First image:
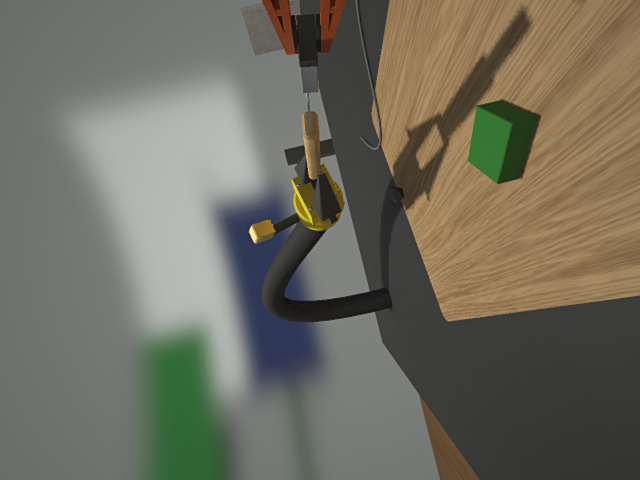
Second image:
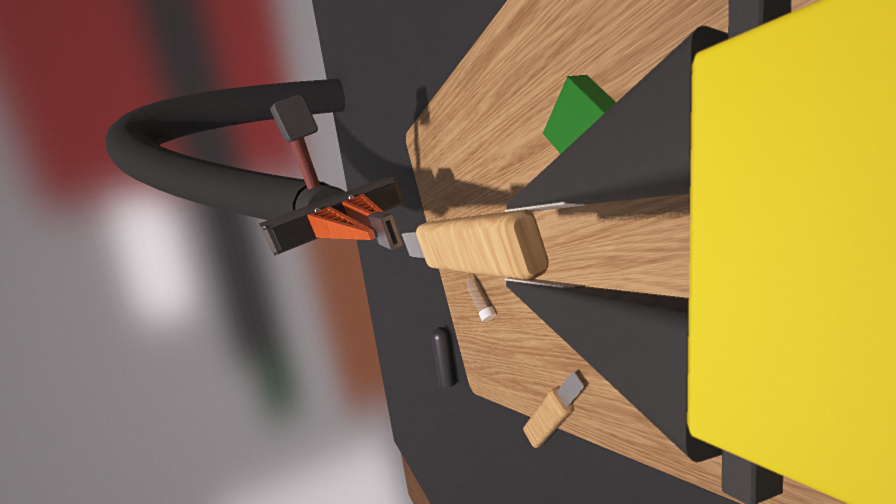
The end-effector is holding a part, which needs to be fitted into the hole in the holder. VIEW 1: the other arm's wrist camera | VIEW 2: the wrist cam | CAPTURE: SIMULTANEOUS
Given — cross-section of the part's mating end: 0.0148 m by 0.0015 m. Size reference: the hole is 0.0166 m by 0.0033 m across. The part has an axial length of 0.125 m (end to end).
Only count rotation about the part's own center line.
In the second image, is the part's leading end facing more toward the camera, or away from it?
Away

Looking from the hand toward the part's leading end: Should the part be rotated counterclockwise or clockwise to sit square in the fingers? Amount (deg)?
22 degrees clockwise

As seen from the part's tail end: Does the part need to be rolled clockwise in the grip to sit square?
Yes

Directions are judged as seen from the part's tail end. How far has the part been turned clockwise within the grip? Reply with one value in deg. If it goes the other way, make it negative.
-22

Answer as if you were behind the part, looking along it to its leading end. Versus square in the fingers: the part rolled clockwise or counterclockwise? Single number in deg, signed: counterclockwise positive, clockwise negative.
22
